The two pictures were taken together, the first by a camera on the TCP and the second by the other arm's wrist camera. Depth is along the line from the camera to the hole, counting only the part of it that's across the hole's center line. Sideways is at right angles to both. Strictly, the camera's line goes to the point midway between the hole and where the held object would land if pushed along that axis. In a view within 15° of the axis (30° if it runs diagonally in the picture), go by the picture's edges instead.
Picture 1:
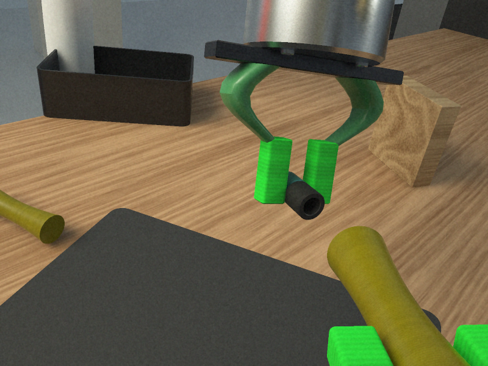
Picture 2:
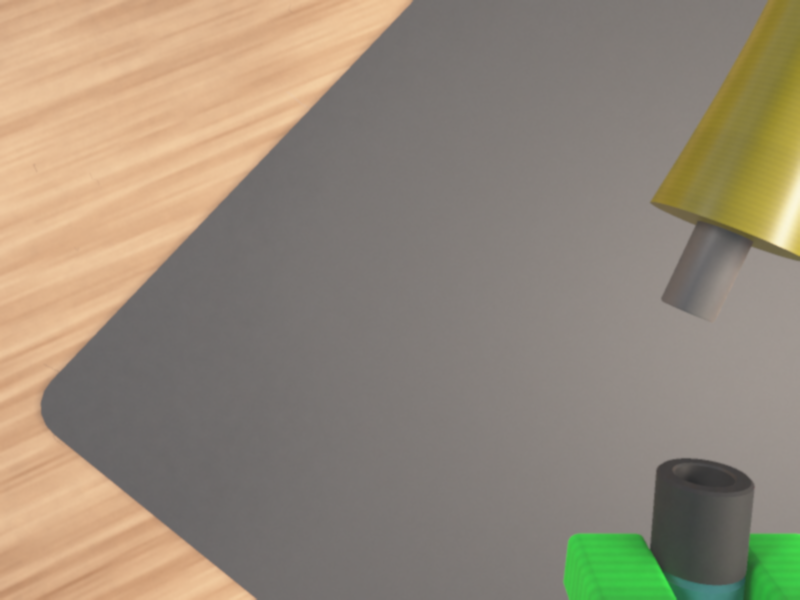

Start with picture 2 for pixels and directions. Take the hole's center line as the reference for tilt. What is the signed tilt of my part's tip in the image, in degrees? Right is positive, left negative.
-20°

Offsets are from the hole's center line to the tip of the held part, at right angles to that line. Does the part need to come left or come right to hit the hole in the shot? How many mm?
Right, 3.9 mm

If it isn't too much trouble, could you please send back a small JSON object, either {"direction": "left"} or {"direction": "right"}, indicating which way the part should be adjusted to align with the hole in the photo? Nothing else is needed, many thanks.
{"direction": "right"}

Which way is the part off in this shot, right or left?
It's off to the left.

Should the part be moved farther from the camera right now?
No

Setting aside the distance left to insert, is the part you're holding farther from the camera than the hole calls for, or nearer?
Farther

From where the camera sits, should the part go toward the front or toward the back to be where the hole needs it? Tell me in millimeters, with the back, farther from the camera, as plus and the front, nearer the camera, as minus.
-0.8 mm
